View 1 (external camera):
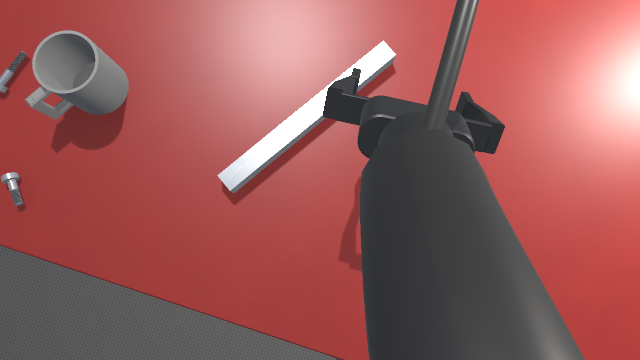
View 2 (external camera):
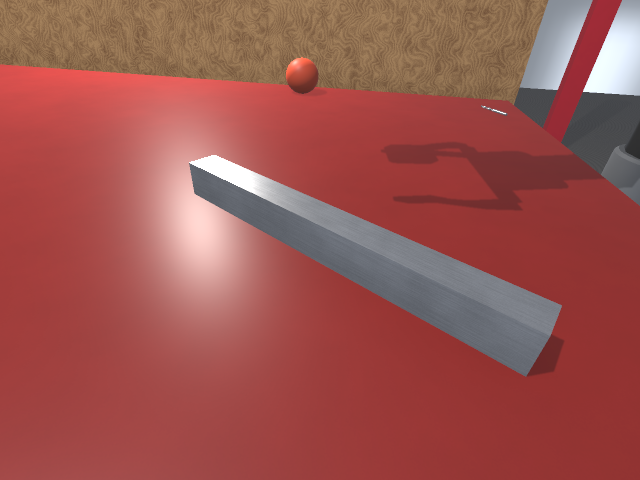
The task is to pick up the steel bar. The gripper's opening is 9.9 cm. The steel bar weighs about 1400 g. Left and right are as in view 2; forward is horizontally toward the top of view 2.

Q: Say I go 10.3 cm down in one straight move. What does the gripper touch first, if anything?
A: Nothing
